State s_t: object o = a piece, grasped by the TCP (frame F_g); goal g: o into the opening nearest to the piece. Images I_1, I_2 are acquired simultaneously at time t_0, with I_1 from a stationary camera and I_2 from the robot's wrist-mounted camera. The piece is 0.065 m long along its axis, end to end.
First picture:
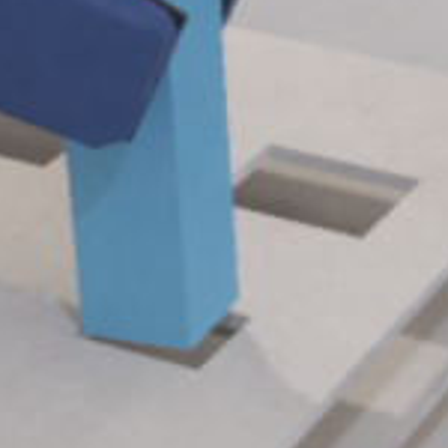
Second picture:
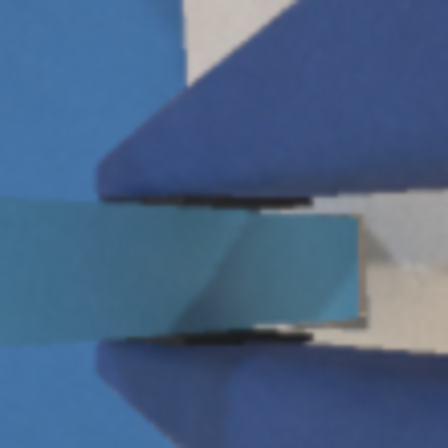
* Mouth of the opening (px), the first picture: (163, 325)
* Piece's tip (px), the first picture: (161, 316)
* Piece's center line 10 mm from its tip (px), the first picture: (153, 212)
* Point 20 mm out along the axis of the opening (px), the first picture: (180, 114)
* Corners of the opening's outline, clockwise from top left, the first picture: (73, 334), (132, 284), (252, 316), (197, 369)
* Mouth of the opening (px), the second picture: (319, 271)
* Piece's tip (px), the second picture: (314, 267)
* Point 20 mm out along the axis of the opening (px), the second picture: (202, 284)
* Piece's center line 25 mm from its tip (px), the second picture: (190, 269)
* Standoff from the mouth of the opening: 1 mm
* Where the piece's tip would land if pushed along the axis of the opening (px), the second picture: (319, 267)
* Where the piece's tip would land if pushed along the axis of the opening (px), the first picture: (160, 327)

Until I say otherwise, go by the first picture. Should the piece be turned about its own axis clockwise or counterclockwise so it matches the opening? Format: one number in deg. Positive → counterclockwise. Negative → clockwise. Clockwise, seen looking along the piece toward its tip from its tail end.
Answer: 0

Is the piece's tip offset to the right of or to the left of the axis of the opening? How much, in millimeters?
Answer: 0 mm

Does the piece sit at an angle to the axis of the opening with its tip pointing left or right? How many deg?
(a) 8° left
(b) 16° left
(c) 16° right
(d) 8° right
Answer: d

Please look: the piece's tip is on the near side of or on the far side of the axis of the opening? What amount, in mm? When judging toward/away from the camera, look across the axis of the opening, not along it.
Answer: 0 mm
